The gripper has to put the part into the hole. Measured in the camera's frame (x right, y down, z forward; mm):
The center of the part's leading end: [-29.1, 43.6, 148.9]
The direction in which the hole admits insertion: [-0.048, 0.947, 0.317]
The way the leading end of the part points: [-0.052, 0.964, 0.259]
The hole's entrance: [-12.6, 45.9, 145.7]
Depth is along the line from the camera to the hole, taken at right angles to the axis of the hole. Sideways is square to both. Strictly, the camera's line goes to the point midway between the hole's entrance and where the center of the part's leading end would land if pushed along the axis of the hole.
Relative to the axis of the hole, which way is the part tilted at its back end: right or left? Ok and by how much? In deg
Right, 1°
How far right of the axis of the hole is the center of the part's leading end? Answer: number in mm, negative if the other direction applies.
-16.0
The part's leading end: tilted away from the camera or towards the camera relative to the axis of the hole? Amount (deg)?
Towards, 3°
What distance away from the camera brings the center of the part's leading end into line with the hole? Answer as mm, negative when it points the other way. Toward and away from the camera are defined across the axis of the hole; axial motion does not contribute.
-5.9
